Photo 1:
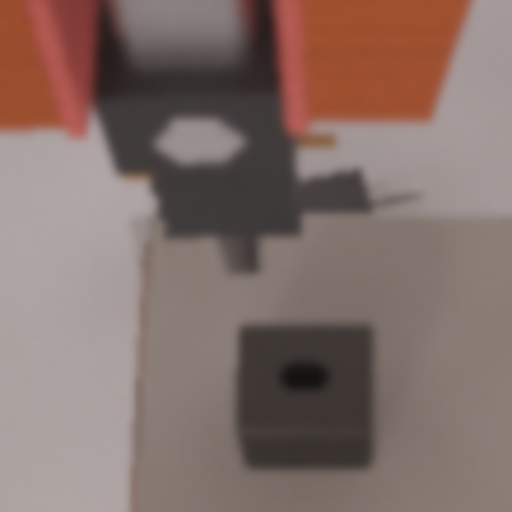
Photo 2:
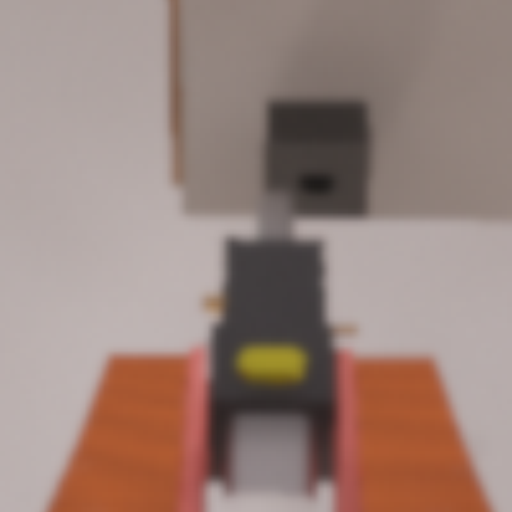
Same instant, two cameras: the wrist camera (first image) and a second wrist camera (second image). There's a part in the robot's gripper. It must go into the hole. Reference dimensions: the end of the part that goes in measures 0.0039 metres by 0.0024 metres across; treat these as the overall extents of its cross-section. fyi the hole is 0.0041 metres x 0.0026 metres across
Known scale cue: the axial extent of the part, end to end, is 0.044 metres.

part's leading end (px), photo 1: [241, 262]
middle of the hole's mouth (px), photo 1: [304, 376]
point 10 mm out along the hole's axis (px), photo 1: [299, 327]
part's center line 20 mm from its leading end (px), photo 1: [216, 139]
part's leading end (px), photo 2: [275, 200]
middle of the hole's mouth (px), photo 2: [317, 183]
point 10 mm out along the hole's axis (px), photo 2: [318, 238]
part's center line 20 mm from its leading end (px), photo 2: [273, 331]
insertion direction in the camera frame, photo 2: [0.02, -0.59, 0.81]
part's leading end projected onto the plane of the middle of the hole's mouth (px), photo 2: [276, 142]
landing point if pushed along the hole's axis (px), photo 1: [252, 319]
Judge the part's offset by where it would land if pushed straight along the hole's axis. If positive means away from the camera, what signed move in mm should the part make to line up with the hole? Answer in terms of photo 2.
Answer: +5.2 mm
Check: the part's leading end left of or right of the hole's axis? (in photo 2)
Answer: left
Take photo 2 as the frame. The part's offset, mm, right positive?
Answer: -4.3 mm
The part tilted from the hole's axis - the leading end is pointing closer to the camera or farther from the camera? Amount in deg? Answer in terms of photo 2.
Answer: 2.2° closer
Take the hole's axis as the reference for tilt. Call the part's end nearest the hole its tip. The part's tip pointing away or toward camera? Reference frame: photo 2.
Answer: toward
